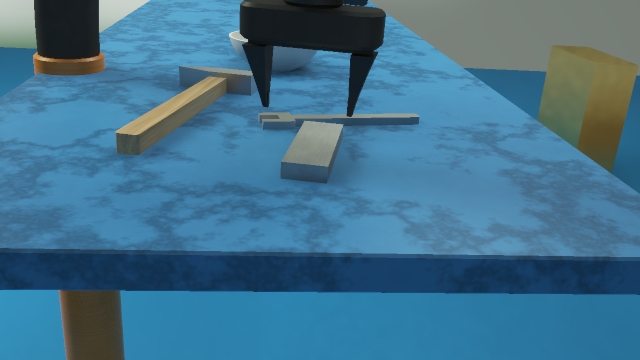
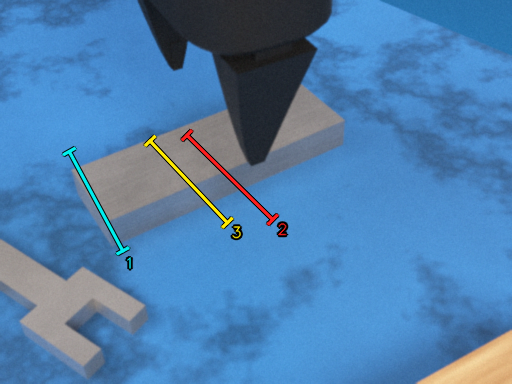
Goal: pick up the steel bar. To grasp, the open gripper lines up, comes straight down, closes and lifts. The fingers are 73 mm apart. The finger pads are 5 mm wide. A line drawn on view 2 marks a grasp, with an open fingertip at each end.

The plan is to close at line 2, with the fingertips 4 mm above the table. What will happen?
It's held firmly, and lifts cleanly.
